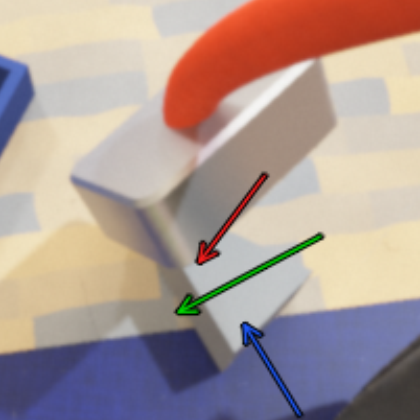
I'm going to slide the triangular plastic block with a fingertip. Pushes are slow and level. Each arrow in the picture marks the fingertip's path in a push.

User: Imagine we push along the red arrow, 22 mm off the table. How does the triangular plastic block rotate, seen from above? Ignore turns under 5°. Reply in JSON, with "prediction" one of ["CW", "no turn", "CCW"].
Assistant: {"prediction": "CCW"}
